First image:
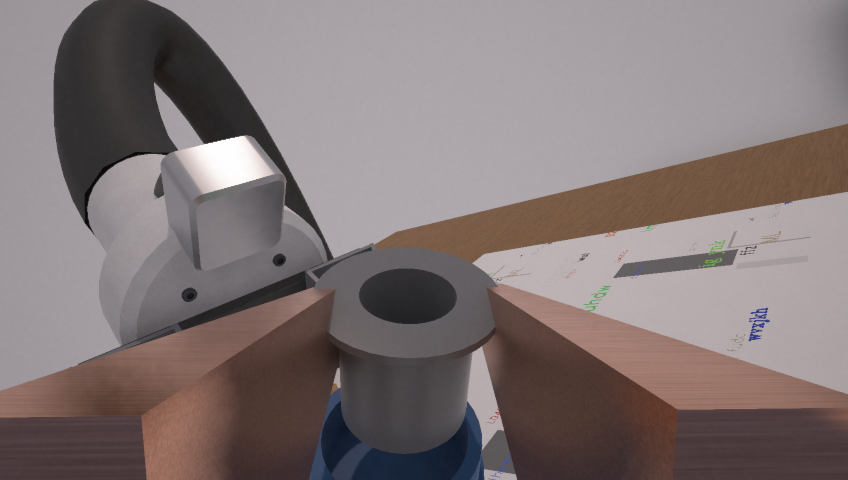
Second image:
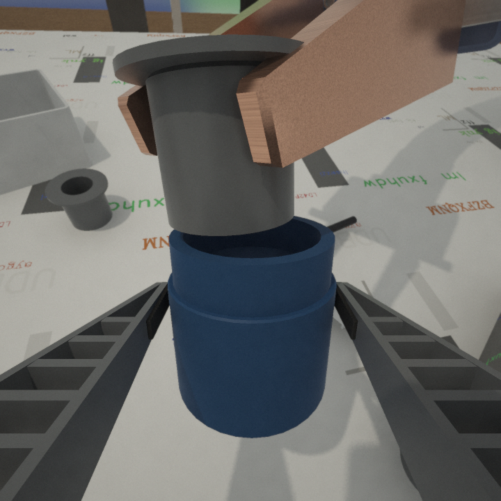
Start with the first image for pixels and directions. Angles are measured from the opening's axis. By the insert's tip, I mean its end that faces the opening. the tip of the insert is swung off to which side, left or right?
left
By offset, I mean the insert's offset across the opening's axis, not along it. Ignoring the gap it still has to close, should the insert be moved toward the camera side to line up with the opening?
Yes
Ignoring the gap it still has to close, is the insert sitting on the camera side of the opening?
No
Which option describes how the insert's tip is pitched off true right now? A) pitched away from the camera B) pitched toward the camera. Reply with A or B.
B
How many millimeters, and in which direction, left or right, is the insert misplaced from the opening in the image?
2 mm, right
